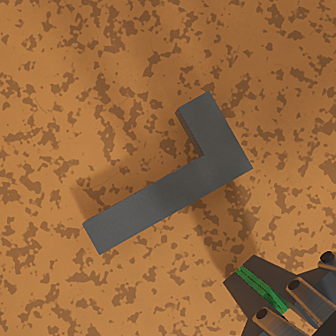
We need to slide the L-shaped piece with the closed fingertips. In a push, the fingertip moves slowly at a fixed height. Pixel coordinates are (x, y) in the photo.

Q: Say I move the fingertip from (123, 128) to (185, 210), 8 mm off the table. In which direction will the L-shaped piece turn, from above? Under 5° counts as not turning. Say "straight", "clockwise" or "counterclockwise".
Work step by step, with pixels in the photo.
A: In the photo, it goes mostly down.
The center of mass is at (175, 178).
The push's line passes left of the center of mass.
Pushing down, left of the center of mass, turns it counterclockwise.
Answer: counterclockwise
